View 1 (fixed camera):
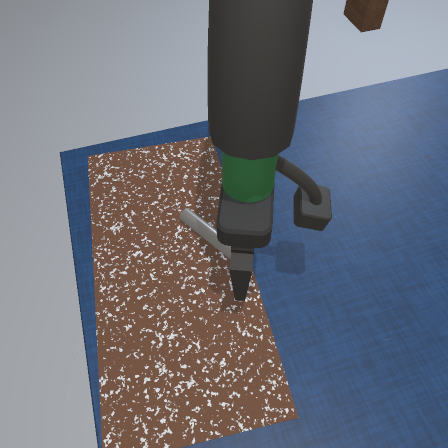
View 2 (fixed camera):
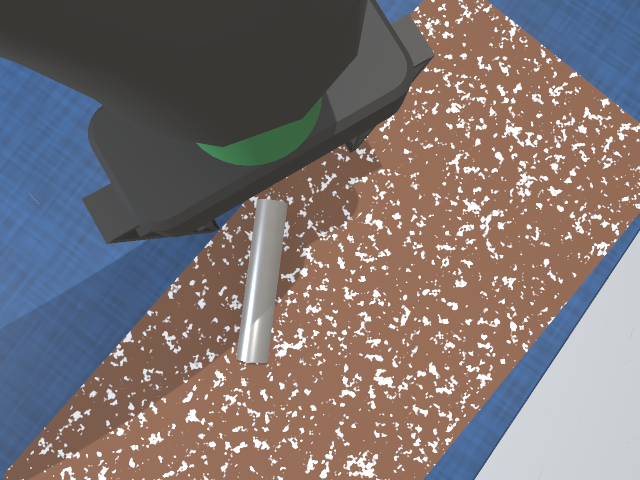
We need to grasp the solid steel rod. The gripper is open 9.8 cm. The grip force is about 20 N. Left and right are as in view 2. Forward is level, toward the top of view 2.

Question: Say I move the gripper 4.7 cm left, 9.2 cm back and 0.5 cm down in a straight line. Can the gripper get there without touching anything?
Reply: No
